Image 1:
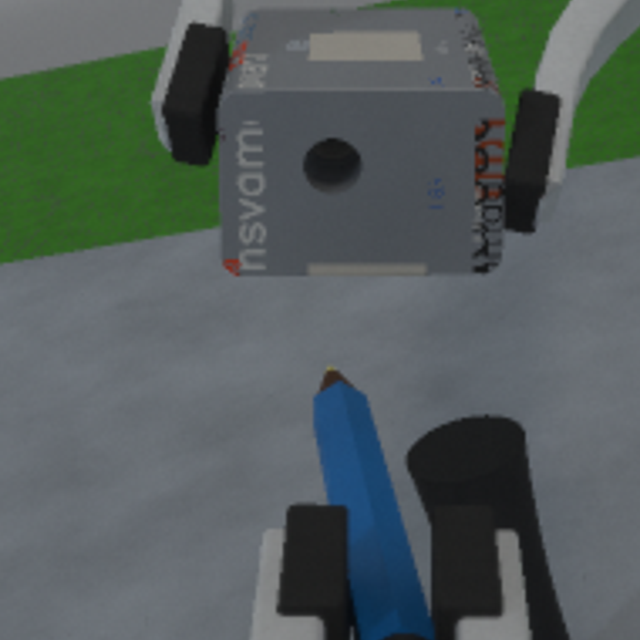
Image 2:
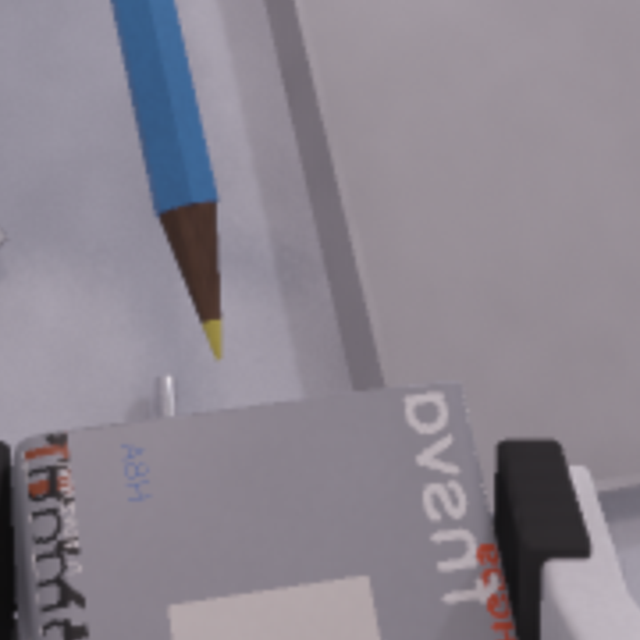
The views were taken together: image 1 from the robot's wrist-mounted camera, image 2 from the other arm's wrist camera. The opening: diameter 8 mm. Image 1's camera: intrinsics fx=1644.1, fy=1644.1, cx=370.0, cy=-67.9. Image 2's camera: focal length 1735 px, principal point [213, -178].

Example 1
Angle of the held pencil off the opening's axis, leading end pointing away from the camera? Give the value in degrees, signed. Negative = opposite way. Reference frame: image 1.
7.8
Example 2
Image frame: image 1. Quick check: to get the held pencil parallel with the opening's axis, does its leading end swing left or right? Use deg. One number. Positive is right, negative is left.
4.8
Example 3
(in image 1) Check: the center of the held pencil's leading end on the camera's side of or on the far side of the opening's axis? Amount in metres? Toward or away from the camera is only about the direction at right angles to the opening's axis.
Far side, 0.0239 m
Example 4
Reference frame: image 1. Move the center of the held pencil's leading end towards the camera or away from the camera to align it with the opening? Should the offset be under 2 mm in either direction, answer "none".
Towards
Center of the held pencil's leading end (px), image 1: [329, 367]
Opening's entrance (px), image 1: [332, 166]
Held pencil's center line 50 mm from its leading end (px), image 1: [368, 529]
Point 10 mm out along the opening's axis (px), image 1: [331, 192]
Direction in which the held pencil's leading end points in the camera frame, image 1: [-0.10, -0.07, 0.99]
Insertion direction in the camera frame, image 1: [-0.01, -0.20, 0.98]
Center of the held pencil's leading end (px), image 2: [219, 360]
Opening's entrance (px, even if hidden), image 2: [273, 425]
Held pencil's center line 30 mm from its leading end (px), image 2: [160, 82]
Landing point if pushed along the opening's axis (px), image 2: [236, 474]
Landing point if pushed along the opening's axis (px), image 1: [330, 330]
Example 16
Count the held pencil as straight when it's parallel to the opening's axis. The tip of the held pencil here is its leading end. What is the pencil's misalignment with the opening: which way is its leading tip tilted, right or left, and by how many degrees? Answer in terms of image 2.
Right, 3.5 degrees
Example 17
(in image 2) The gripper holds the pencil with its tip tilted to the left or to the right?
The tip is tilted to the right.
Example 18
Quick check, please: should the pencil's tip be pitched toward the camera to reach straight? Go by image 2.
Yes
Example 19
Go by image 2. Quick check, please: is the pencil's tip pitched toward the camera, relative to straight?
No
